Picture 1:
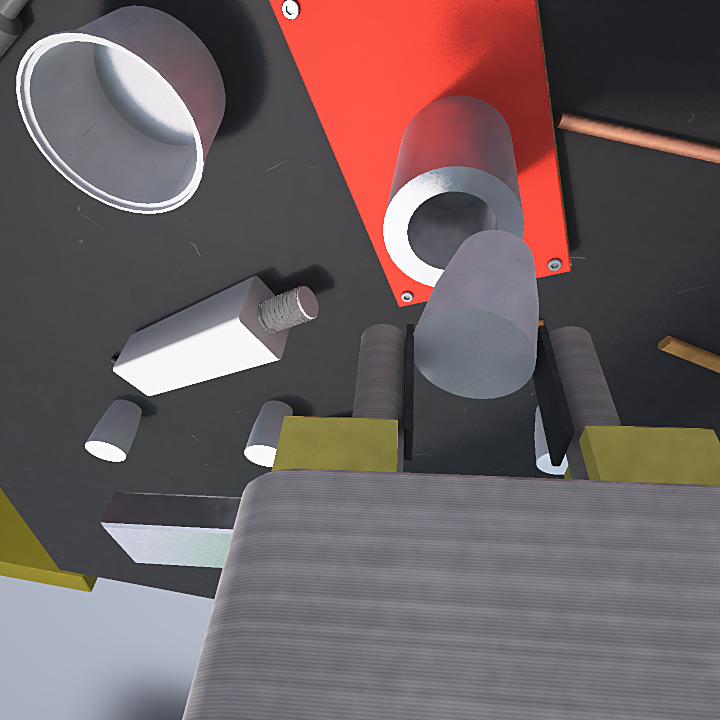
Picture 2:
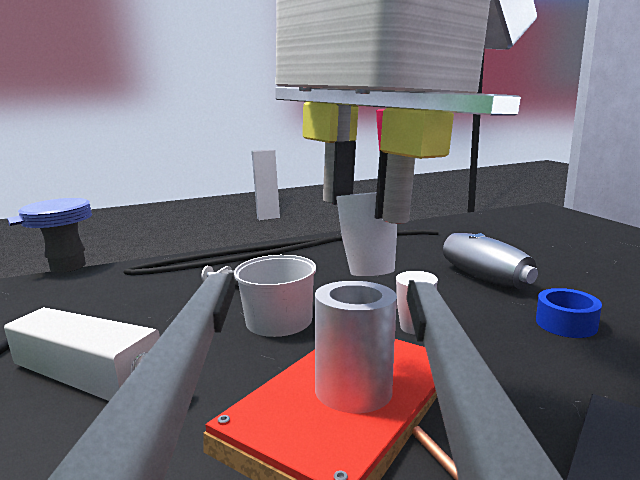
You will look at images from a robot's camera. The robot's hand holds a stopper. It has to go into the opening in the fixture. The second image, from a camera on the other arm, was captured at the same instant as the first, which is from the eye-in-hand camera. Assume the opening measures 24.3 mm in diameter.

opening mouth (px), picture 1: (451, 233)
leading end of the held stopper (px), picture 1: (493, 264)
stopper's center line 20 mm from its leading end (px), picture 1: (481, 314)
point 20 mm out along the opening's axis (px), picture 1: (450, 277)
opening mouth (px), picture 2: (355, 294)
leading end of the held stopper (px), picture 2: (372, 271)
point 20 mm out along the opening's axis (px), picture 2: (356, 252)
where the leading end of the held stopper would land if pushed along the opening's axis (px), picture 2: (371, 301)
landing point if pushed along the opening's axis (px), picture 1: (491, 234)

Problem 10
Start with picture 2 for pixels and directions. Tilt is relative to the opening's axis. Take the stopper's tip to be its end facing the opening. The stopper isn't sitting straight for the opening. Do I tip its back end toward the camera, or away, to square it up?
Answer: Toward

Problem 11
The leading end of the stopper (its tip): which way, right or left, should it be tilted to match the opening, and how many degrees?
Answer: Left, 6°

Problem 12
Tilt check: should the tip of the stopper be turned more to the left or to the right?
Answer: left

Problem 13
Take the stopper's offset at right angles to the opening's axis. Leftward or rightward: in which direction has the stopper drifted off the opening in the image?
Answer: Rightward

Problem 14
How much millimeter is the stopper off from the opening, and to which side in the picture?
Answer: 7 mm to the right

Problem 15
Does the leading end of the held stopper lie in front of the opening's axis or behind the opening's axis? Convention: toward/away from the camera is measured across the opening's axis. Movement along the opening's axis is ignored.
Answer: in front

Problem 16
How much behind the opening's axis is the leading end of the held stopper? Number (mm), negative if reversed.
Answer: -8
